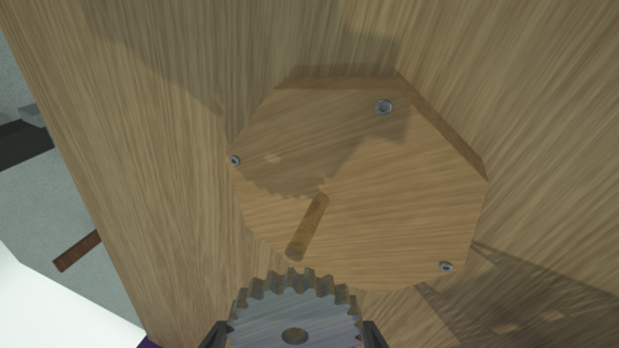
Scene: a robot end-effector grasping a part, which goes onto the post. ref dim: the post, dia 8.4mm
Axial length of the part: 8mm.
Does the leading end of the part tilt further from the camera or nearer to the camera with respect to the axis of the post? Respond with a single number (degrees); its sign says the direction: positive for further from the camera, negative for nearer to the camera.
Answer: 15

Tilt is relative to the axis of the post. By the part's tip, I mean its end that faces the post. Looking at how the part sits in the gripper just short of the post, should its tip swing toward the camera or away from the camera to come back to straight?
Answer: Its tip should swing 15° toward the camera.

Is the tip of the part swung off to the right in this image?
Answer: No.

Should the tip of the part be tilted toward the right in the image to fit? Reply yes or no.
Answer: yes
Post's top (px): (293, 254)
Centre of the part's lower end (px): (296, 315)
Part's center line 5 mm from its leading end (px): (295, 328)
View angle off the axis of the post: 56°
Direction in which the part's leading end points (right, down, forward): [0.00, -0.44, 0.90]

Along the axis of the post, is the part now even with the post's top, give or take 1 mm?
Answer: No
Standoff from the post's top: 22 mm
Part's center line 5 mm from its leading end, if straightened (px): (290, 328)
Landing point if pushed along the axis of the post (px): (316, 265)
